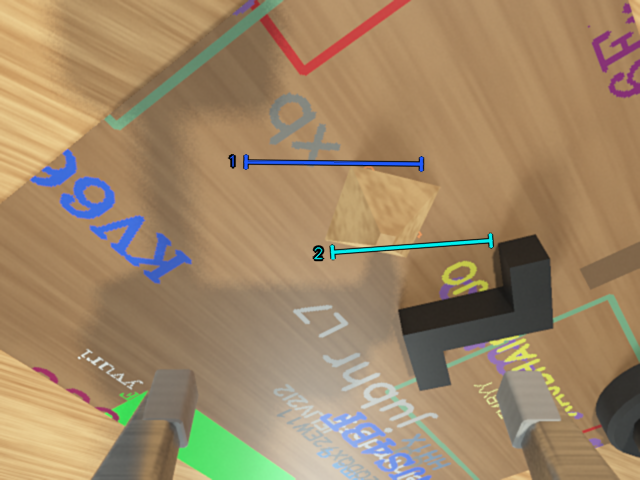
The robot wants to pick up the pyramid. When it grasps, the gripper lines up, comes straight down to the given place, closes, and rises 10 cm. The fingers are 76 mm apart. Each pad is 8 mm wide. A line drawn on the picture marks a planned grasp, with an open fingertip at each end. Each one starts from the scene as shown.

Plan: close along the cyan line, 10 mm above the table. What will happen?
It slips out of the fingers as they lift.

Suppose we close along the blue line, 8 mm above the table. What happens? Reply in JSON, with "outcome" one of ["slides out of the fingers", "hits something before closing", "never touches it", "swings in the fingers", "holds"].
{"outcome": "never touches it"}
